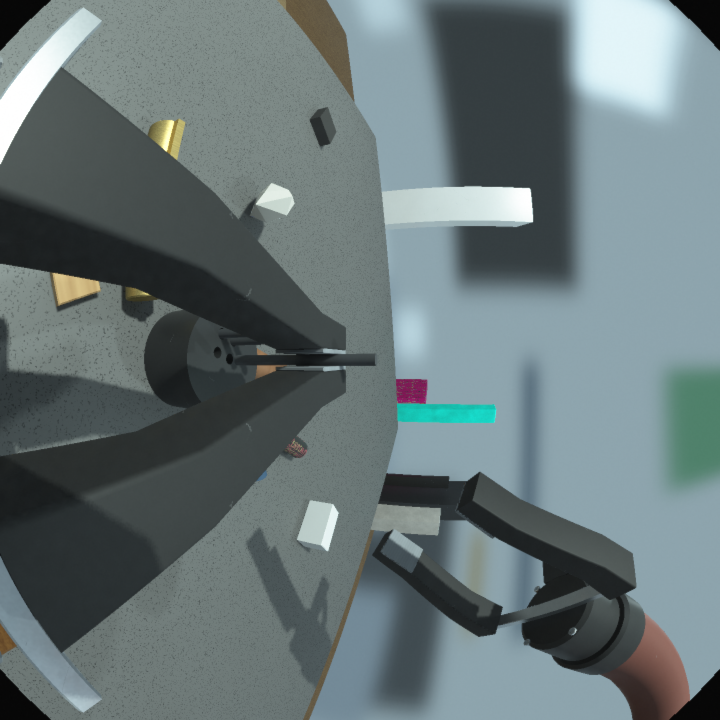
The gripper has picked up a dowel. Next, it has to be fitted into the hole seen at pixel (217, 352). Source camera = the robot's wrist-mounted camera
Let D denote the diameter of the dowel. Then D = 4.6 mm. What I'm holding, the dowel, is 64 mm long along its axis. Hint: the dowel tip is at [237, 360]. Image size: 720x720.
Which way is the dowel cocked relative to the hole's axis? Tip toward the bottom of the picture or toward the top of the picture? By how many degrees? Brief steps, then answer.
Tip at [237, 360]
50 mm back along its center line: [340, 359]
If it were straight, that would be at [340, 360]
The difference has a component of 0.4 px toward the top of the picture
At about 2.61 px/mm, that's 0.4 / 2.61 = 0.2 mm
Its tail end leans asin(0.2 / 50) = 0° that way
Answer: 0°
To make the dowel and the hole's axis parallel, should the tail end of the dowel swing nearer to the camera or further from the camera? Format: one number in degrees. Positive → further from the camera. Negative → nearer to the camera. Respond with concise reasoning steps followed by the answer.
If it were straight, the dowel would be seen about 51° from end-on
It's seen about 51° from end-on
Its tail end leans 51 - 51 = 0°
Answer: 0
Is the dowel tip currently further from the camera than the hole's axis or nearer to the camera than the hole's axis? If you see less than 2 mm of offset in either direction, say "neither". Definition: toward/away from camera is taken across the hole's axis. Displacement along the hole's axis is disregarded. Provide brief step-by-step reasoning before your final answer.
Tip at [237, 360], hole at [217, 352]
Gap along the axis ≈ 12.9 mm
Pushed straight in, it lands at [217, 360]
Its miss has a component of 0.4 px nearer to the camera
Scale that way ≈ 1.37 px/mm
Offset = 0.4 / 1.37 = 0.3 mm
Answer: neither
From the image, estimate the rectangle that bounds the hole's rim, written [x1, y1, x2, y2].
[213, 346, 221, 358]
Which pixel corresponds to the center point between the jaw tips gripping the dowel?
[324, 360]
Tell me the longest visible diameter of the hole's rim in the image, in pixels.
12 px
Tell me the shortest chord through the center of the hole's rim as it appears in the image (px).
8 px
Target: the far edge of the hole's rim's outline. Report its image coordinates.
[221, 352]
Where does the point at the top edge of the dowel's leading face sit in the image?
[237, 355]
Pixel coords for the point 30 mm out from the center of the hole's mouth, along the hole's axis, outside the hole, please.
[268, 351]
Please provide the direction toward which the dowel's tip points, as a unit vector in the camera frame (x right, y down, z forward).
[-0.96, 0.00, 0.27]
